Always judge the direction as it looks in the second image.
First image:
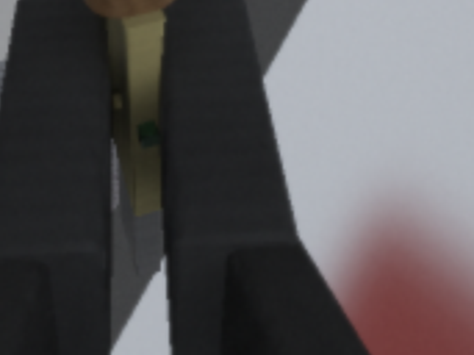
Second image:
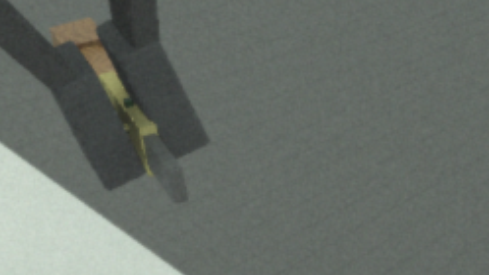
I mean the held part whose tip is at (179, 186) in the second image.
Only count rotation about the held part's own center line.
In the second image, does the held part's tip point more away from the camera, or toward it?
Toward
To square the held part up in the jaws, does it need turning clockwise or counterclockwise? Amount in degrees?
Counterclockwise, 13.9 degrees
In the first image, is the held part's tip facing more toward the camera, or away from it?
Away
